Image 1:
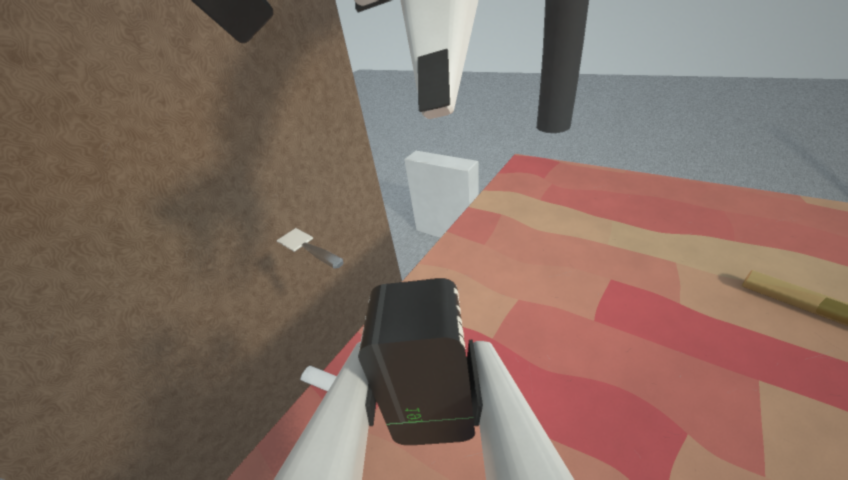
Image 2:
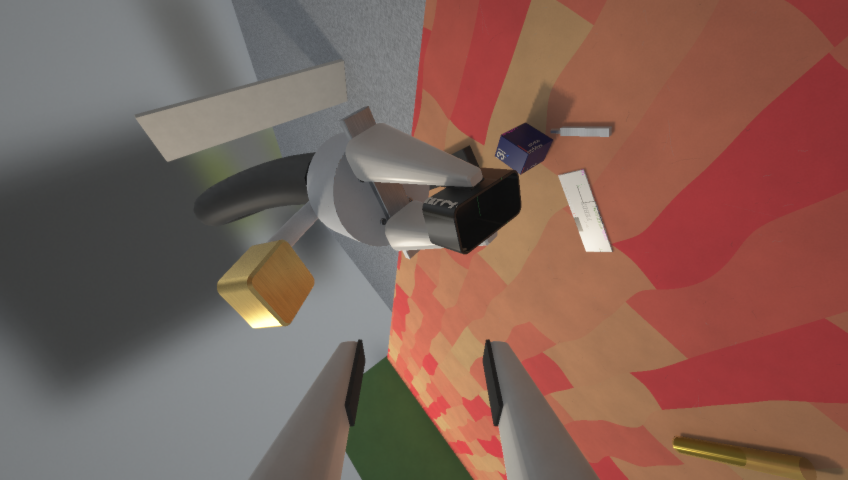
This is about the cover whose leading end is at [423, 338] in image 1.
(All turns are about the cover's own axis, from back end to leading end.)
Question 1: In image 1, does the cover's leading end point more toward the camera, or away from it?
Away
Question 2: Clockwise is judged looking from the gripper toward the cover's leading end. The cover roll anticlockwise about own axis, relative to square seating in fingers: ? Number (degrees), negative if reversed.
8
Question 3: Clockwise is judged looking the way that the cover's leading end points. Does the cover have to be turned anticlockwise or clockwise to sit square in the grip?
Clockwise
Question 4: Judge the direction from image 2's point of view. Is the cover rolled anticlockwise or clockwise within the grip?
Clockwise
